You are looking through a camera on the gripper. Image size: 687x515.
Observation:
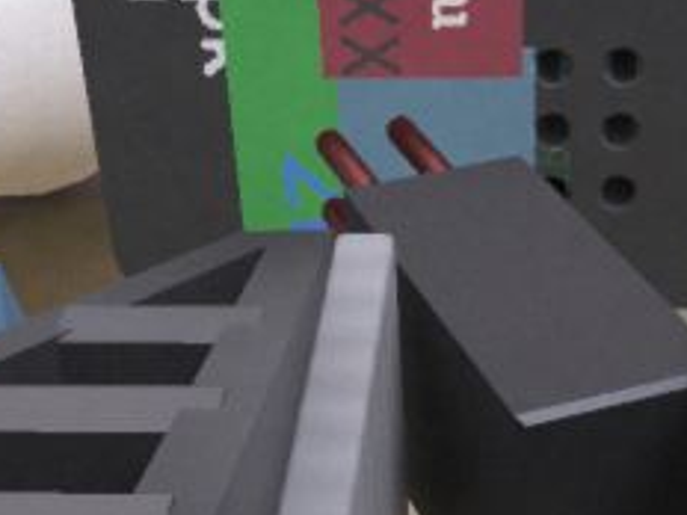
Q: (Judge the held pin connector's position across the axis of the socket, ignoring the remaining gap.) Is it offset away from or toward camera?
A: Away
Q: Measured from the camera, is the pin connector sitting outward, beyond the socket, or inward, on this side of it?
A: Outward
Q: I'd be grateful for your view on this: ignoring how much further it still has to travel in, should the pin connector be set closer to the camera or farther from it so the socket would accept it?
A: closer
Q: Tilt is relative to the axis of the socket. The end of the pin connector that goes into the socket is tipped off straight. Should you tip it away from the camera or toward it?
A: toward
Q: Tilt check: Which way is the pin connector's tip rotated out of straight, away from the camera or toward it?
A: The tip is rotated 3° away from the camera.
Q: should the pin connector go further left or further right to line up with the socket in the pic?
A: further right
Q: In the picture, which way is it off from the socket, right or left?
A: left
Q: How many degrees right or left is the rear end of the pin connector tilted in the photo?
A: 24° right.
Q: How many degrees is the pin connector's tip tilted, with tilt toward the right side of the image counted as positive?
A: -24°
